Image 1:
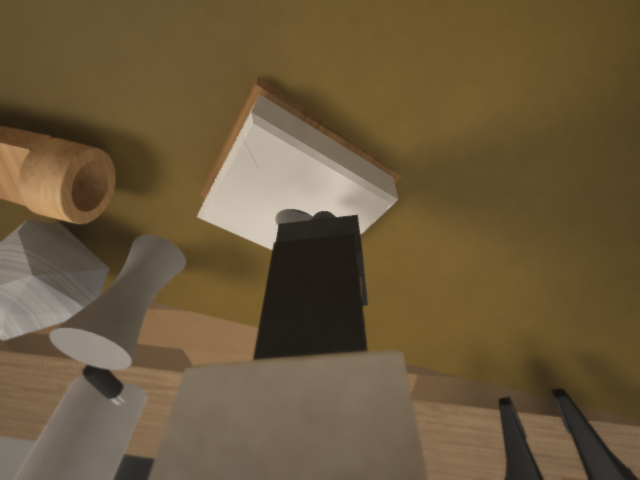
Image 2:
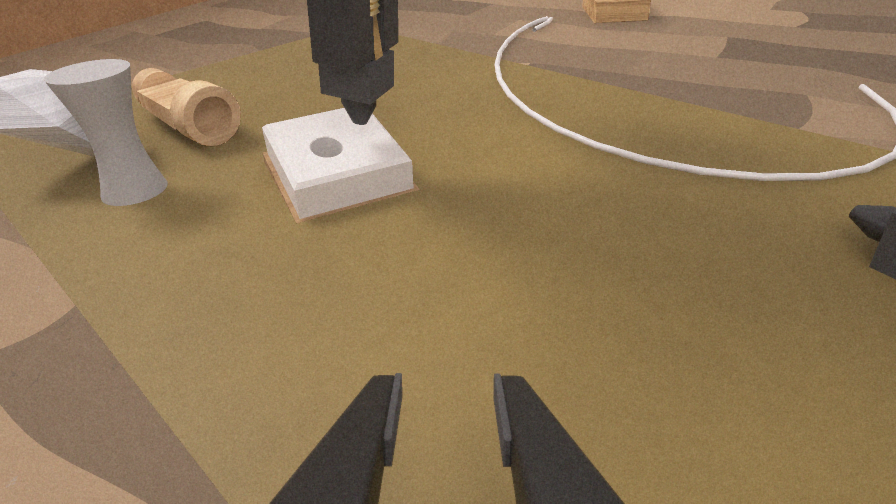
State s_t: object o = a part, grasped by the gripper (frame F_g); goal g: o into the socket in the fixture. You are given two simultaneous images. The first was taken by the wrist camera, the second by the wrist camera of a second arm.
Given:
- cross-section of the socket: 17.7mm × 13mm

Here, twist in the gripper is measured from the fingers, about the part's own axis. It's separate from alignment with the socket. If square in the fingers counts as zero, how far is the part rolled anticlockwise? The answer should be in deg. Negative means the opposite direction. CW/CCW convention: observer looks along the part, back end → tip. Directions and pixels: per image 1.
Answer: 0
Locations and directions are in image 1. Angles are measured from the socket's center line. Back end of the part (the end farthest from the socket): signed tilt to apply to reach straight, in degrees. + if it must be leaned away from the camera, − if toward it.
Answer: 4°
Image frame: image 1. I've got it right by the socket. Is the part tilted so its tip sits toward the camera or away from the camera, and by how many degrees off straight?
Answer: Tip away from the camera, 4°
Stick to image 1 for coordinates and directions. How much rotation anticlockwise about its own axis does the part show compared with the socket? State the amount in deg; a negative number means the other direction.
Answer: 42
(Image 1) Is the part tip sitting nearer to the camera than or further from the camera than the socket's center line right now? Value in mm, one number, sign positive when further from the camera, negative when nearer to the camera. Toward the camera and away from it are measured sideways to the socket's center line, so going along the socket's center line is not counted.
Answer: -12.7
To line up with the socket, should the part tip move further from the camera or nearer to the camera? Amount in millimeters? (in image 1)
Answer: 12.7 mm further
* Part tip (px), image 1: (323, 216)
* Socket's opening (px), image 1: (298, 224)
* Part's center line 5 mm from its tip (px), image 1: (323, 226)
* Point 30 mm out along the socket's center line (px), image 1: (289, 291)
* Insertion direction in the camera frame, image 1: [0.03, -0.69, 0.73]
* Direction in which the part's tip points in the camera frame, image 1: [0.00, -0.64, 0.77]
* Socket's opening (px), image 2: (326, 146)
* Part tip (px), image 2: (359, 122)
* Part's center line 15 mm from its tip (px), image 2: (358, 87)
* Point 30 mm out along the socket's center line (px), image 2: (315, 78)
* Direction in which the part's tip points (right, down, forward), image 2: [-0.05, 0.79, 0.61]
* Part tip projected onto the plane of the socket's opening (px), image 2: (361, 140)
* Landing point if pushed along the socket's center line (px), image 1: (324, 200)
